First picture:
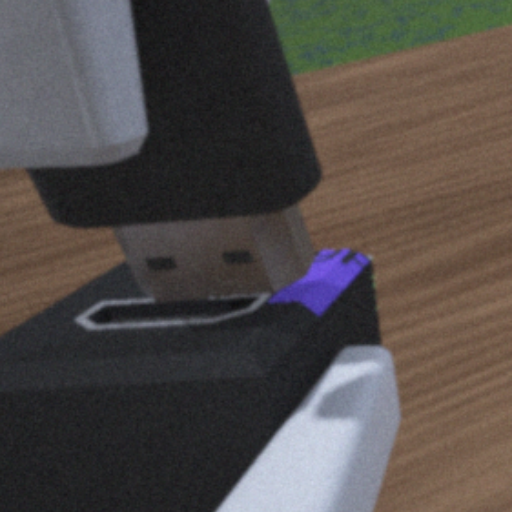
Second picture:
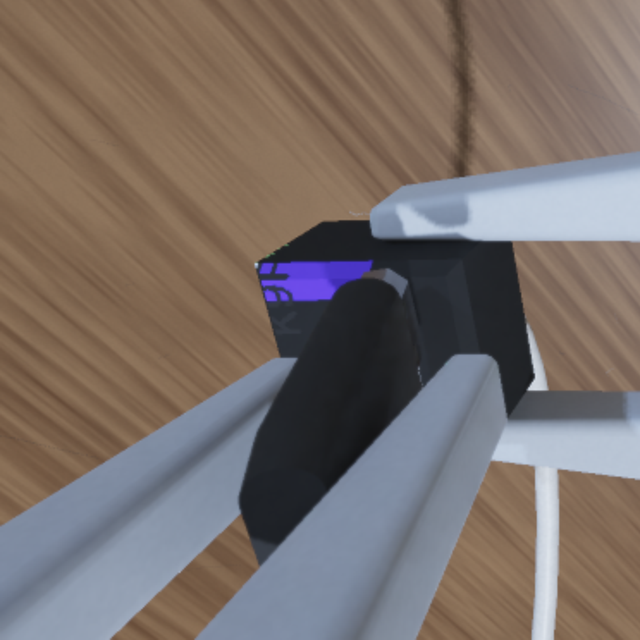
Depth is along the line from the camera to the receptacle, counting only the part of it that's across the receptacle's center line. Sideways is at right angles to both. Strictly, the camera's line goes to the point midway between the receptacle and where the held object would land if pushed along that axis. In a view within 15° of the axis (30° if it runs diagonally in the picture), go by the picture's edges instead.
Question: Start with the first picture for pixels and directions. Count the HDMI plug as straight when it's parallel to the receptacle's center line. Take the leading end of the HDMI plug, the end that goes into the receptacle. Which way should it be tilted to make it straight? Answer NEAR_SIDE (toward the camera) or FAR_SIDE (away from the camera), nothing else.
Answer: NEAR_SIDE
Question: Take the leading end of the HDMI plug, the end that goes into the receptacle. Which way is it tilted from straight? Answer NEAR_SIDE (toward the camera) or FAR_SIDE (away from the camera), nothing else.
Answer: FAR_SIDE
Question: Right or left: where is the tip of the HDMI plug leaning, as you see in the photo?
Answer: right
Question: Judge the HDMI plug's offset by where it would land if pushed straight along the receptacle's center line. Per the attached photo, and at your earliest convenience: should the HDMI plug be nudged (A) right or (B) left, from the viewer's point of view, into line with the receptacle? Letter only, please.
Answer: B
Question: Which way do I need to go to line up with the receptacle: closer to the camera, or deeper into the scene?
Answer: Deeper into the scene.
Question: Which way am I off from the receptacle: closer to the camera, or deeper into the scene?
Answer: Closer to the camera.
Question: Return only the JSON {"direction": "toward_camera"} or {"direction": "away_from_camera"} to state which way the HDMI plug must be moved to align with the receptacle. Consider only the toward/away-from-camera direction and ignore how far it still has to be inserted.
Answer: {"direction": "away_from_camera"}
